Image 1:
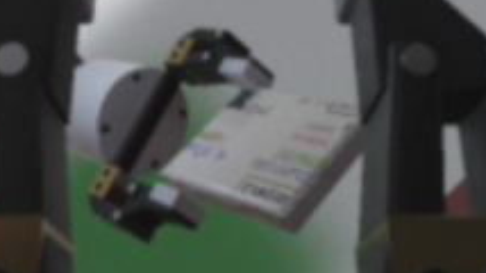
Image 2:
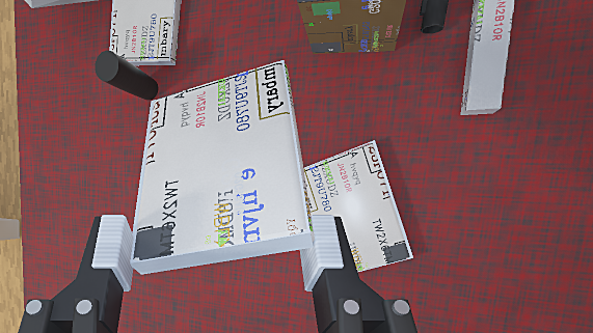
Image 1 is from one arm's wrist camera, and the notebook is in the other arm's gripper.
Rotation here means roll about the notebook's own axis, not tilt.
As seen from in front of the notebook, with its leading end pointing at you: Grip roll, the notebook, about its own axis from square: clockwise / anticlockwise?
Clockwise
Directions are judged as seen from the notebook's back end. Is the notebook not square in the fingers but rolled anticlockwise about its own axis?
Yes
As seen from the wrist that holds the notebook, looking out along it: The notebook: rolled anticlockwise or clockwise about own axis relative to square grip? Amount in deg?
Anticlockwise, 19°
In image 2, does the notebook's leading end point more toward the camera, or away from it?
Away
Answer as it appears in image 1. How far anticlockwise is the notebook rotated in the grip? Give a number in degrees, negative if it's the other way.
-19
